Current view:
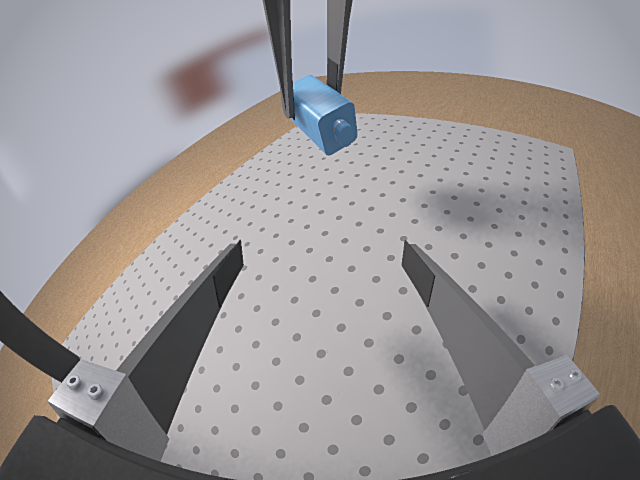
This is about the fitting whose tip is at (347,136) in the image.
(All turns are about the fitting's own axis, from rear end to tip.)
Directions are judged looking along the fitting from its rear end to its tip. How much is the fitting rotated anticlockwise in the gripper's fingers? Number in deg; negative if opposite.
-13

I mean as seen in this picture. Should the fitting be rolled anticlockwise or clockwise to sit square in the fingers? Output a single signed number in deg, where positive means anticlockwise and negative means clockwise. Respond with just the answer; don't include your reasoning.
-13

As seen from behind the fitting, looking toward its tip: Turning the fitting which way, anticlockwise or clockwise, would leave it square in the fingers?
Anticlockwise
